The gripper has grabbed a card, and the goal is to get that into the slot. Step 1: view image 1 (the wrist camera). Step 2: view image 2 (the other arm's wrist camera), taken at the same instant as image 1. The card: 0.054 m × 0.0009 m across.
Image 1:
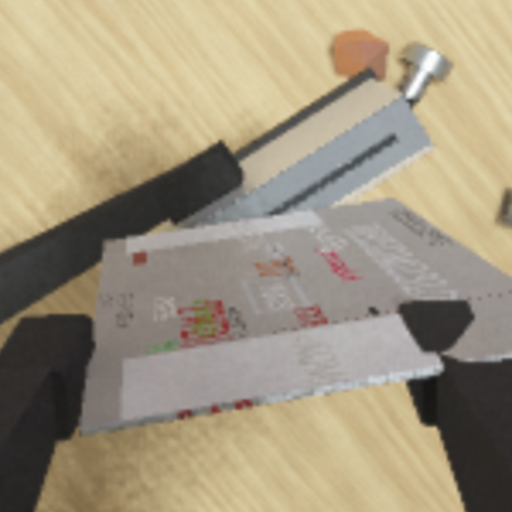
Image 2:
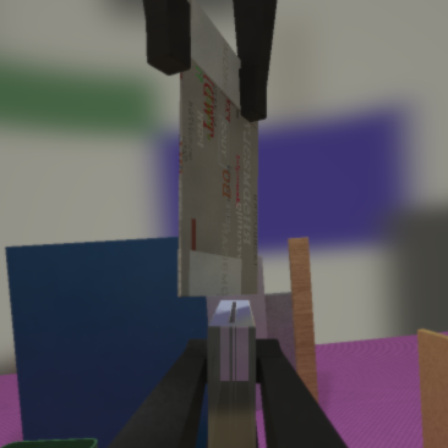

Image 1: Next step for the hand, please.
Tilt the card's back end 3 degrees to the left, pivoting on its leading end. Roll it 25 degrees anticlockwise, as seen from its back end. Shift the card 4.7 mm to the right. Then push it straight in.

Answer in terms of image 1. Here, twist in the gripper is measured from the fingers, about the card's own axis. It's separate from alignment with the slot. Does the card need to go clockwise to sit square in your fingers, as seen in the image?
Yes
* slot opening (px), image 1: (274, 214)
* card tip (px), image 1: (251, 221)
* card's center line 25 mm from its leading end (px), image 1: (269, 251)
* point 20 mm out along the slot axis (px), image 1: (283, 240)
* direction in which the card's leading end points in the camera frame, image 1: [-0.13, -0.11, 0.98]
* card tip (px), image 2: (225, 295)
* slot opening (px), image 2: (233, 309)
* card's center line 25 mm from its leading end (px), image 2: (226, 220)
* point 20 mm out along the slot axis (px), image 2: (233, 251)
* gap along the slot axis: 5.3 mm
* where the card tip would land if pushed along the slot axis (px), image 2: (225, 311)
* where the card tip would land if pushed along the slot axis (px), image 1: (250, 214)

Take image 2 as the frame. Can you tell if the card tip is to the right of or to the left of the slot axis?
left

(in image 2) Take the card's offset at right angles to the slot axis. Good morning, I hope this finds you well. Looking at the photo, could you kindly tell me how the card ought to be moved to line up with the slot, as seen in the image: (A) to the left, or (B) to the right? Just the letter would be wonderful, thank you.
B
